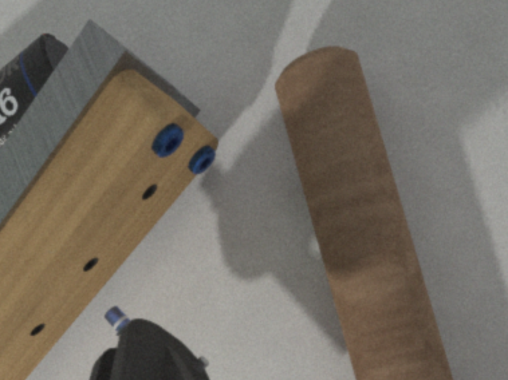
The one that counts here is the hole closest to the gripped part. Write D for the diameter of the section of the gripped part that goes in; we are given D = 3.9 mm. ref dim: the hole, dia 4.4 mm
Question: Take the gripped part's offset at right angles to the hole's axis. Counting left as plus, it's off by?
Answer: 3.7 mm
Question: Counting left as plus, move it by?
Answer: -3.7 mm
